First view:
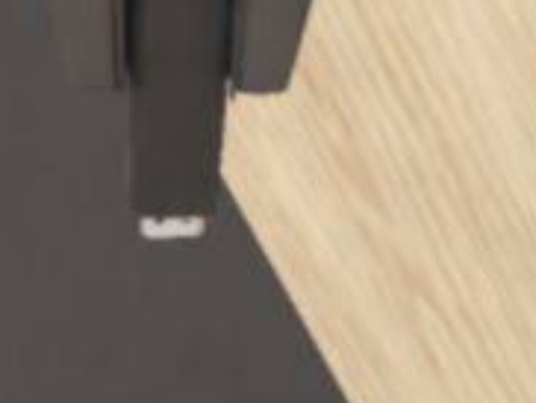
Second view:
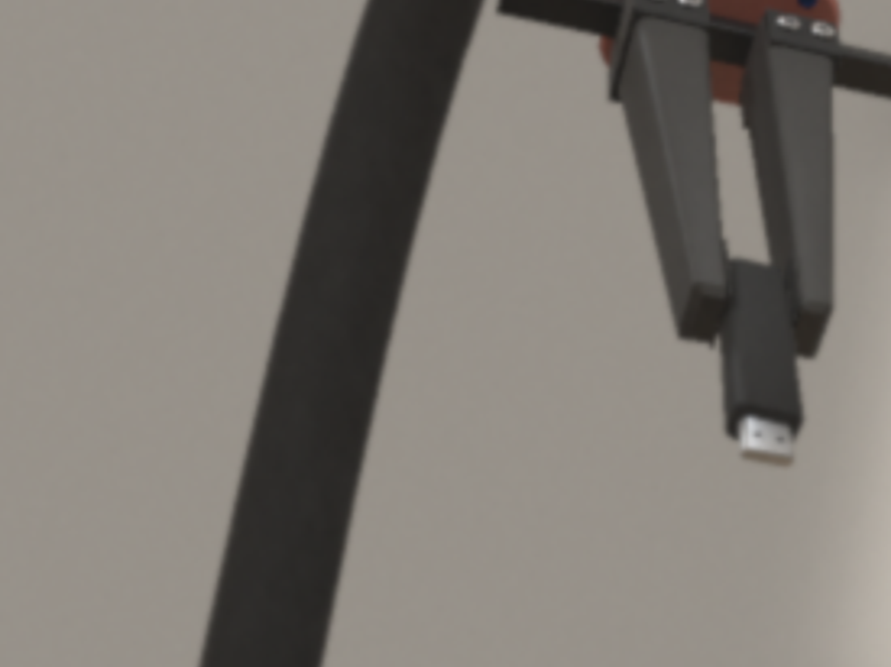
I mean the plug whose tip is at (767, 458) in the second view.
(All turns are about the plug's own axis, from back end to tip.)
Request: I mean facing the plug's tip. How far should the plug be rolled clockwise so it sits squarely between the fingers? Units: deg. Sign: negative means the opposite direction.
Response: -4.2
